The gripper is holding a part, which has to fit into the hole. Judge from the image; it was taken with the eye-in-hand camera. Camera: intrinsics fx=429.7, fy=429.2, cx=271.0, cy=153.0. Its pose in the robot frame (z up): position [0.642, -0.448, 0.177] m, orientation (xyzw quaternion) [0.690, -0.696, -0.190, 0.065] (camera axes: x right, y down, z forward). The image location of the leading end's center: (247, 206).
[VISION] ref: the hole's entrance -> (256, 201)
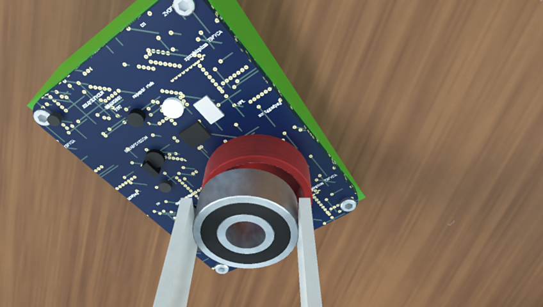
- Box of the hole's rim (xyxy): [209, 164, 303, 234]
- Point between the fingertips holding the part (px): (246, 219)
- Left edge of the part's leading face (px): (198, 203)
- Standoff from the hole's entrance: 11 mm
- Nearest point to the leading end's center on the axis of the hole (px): (255, 221)
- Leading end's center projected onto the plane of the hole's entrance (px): (249, 186)
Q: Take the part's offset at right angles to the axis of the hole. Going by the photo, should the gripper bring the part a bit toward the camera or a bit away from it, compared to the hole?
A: A bit away from the camera, 7 mm.
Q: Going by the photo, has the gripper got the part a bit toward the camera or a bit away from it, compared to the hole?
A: A bit toward the camera, 7 mm.
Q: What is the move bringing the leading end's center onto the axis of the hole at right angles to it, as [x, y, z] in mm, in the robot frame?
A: [-7.3, -1.9, -2.2]
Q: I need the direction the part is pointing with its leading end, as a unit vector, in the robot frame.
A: [0.29, 0.14, -0.95]
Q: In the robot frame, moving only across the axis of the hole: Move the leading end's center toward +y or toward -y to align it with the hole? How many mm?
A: -y, 2 mm
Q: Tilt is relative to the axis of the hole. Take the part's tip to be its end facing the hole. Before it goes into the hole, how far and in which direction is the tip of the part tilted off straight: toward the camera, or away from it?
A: 2° toward the camera
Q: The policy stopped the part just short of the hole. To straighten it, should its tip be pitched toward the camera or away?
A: Its tip should be pitched away from the camera.
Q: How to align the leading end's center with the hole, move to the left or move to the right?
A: Right
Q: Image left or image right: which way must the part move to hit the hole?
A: Image right
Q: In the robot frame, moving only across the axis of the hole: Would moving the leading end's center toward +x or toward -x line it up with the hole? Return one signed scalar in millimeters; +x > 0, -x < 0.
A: -7
